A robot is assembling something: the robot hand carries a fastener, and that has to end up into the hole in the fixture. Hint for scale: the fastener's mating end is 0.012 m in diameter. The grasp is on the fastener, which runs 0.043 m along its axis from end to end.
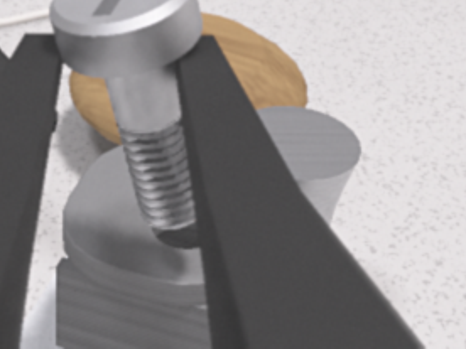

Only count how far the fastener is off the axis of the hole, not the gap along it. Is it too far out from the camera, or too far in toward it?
Too far in toward the camera, 10.7 mm.

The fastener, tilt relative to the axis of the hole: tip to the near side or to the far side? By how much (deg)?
3° to the far side

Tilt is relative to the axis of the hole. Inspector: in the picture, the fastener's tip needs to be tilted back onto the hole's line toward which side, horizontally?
Left

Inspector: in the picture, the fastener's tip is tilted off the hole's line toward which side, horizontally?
Right

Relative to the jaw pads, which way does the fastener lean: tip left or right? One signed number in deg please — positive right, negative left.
13

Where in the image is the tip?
x=174, y=206

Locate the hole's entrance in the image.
x=184, y=226

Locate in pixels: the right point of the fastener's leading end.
x=207, y=203

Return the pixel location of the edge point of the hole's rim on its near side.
x=183, y=249

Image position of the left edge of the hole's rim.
x=151, y=224

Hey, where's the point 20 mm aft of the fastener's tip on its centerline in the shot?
x=150, y=112

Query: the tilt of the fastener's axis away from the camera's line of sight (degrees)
50

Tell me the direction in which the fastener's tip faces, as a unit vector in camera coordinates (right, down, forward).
[0.21, 0.88, 0.42]

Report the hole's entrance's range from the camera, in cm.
18.9 cm

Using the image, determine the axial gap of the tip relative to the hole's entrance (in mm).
12.7

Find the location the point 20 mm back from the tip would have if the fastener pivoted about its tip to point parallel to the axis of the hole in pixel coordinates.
x=179, y=106

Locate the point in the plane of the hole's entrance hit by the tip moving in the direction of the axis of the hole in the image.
x=171, y=265
